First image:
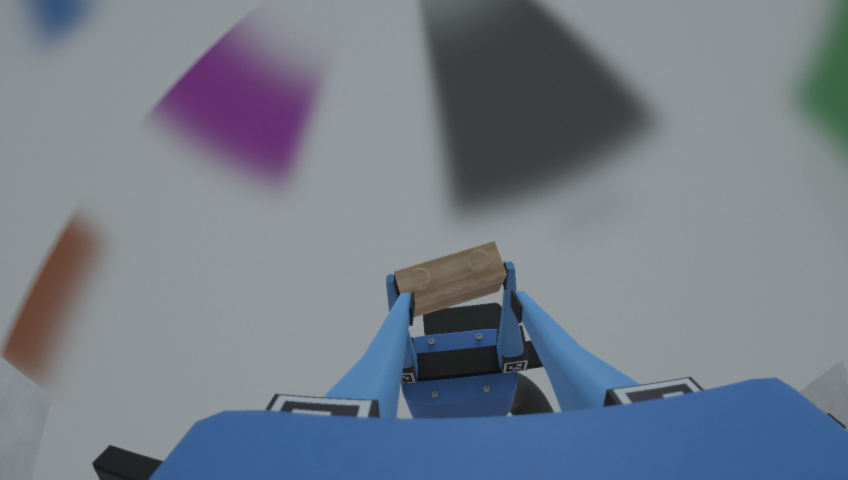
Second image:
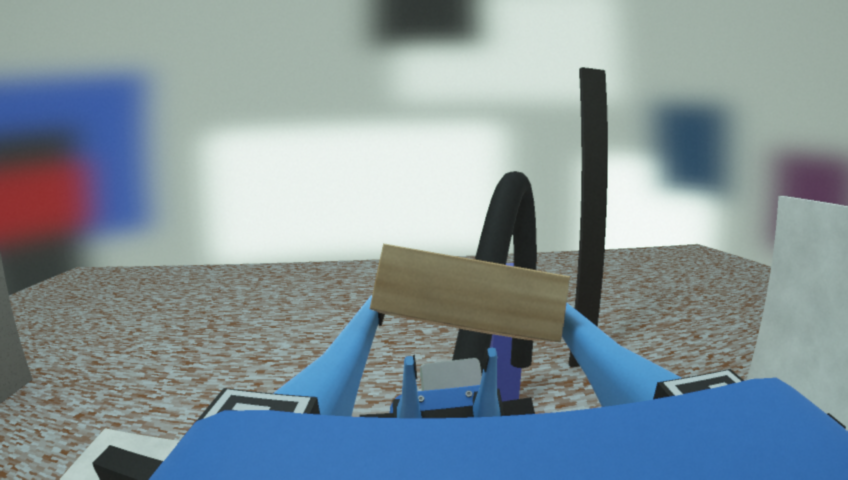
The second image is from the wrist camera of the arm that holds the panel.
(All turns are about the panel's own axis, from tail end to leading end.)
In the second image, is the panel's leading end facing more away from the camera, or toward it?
away
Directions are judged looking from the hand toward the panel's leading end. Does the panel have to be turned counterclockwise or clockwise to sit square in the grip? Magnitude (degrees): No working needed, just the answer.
counterclockwise, 11.2°
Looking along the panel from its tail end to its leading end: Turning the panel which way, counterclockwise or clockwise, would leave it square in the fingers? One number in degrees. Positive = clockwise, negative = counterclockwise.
-11.2
